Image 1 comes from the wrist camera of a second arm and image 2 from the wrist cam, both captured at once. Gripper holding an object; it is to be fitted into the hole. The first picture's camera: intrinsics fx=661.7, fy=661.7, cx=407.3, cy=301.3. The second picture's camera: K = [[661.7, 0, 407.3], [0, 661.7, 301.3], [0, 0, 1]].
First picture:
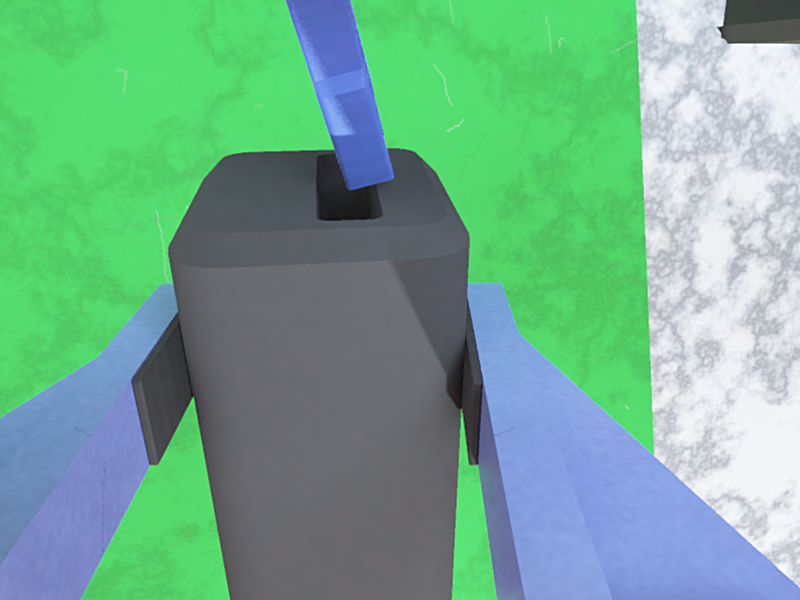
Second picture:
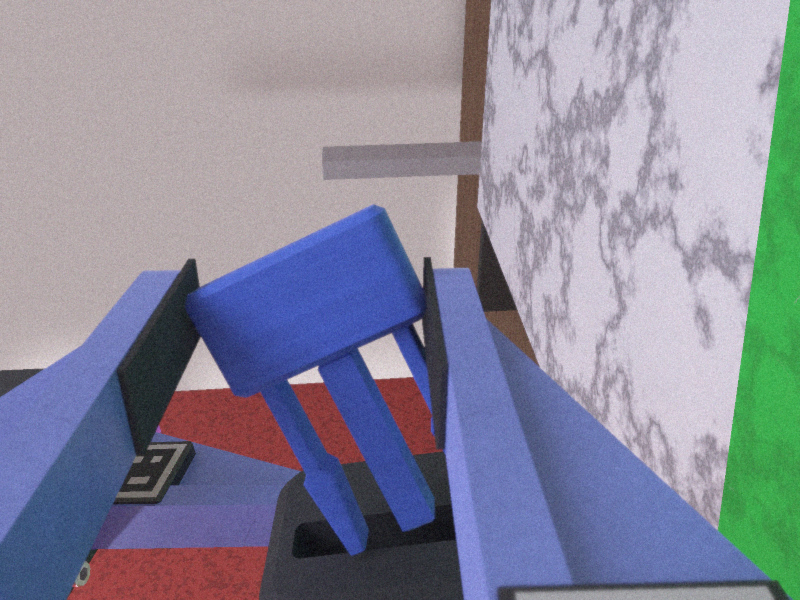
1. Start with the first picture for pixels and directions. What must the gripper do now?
Tilt the object's back end 13° right and 19° to the far side, pivoting on its tip. Shift the object 2 mm left and 6 mm to the near side. Then slide it straight in.
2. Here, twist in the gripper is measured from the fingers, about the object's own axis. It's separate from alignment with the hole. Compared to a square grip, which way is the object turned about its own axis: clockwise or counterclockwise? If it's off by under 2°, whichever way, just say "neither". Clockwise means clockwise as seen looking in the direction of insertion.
Clockwise
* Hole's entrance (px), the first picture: (345,182)
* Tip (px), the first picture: (361,133)
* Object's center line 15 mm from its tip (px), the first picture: (325,8)
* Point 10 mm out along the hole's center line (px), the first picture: (341,89)
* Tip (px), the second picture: (420,517)
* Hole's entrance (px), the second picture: (378,530)
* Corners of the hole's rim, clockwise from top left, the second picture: (296,523), (462,503), (467,538), (290,559)
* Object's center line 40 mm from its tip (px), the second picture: (282,250)
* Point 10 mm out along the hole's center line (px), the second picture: (367,476)
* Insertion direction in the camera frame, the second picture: [0.13, 0.88, 0.46]
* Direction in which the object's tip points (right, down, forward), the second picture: [0.43, 0.88, 0.20]
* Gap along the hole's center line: 4 mm
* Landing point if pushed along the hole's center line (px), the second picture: (423,537)
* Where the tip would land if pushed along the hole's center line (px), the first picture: (362,165)
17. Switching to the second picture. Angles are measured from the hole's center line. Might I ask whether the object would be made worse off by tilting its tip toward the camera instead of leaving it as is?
Yes
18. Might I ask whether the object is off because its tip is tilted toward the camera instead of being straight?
Yes
